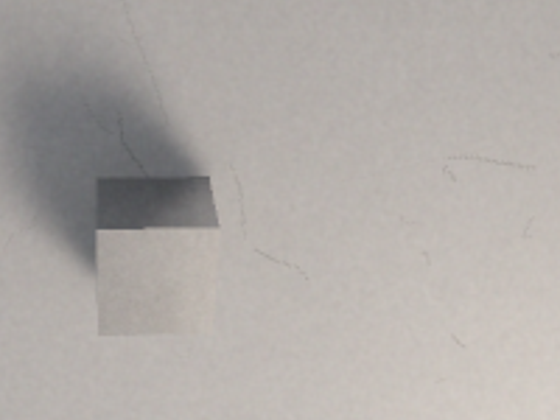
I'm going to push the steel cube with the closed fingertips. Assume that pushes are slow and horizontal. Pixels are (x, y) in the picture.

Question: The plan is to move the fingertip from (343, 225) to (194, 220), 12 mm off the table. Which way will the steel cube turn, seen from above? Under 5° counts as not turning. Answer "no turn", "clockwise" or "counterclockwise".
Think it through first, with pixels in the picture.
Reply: In the picture, it goes mostly left.
The center of mass is at (153, 255).
The push's line passes above the center of mass.
Pushing left, above the center of mass, turns it counterclockwise.
Answer: counterclockwise
